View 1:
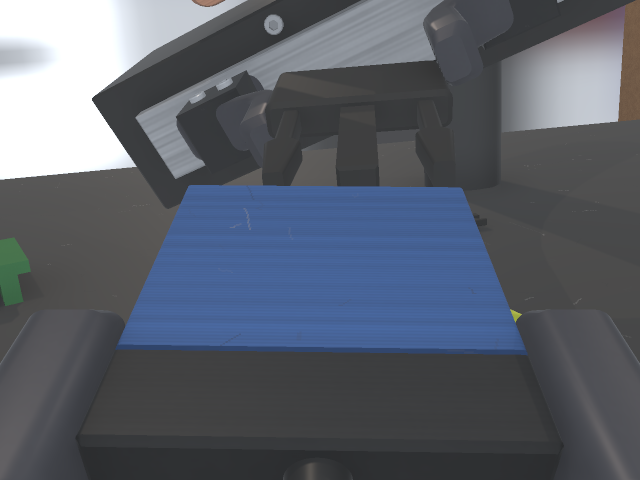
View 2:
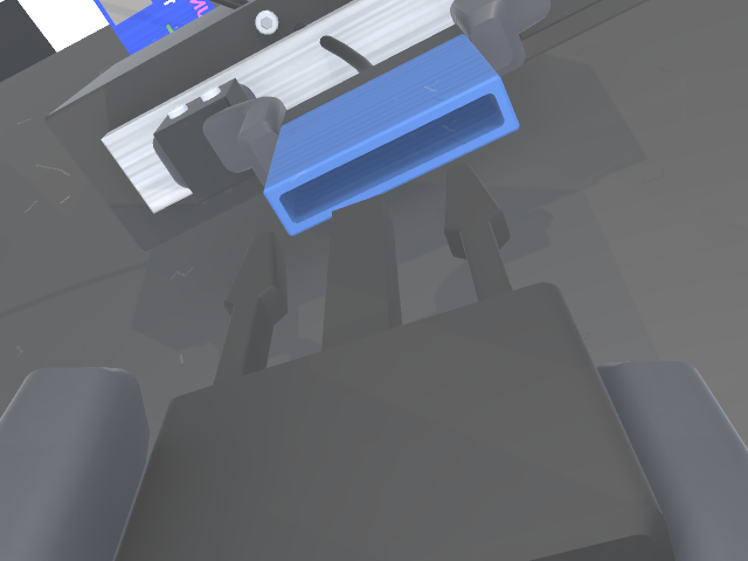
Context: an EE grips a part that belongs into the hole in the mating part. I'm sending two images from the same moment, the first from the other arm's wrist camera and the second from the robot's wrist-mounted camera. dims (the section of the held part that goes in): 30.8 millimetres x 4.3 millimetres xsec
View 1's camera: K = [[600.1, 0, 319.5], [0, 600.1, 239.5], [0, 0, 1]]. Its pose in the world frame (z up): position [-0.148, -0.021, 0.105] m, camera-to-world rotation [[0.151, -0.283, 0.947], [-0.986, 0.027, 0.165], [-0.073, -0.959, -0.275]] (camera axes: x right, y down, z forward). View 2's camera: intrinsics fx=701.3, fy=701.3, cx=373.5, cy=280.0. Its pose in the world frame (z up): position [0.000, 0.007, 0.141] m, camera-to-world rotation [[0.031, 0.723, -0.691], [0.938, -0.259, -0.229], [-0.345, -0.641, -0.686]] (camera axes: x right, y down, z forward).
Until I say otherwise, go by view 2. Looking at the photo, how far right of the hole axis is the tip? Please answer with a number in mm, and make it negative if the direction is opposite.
-4.0

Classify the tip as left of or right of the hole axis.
left

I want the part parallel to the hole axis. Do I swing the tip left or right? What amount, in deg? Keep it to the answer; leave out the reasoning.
1 degree left

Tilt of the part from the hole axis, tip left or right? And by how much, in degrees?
1 degree right

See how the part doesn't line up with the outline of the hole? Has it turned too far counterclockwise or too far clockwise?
clockwise

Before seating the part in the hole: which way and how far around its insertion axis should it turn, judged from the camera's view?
counterclockwise 6°

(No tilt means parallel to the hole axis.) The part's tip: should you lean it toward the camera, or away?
away

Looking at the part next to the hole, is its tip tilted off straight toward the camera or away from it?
Its tip is tilted off toward the camera.

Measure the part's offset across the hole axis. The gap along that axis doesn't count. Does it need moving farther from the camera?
No.

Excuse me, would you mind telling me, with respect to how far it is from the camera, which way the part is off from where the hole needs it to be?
Too far from the camera

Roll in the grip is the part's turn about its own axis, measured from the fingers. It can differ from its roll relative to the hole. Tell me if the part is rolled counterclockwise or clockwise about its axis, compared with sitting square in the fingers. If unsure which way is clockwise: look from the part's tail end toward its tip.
counterclockwise
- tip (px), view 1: (357, 180)
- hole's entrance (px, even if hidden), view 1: (324, 211)
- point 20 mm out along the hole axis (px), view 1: (326, 148)
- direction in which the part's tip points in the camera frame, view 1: [-0.06, 0.50, -0.86]
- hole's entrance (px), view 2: (389, 161)
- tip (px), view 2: (362, 216)
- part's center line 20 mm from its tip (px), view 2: (363, 310)
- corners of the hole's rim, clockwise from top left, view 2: (277, 196), (493, 91), (506, 124), (294, 225)
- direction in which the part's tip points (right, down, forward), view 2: [-0.02, -0.53, 0.85]
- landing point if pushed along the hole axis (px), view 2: (361, 182)
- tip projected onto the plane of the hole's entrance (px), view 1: (360, 218)
